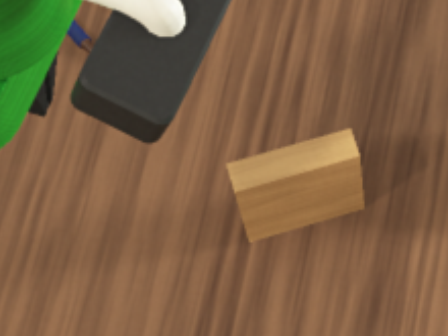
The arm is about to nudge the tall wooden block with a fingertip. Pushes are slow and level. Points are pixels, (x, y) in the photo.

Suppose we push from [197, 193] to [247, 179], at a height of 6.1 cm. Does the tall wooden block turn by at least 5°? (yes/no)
no
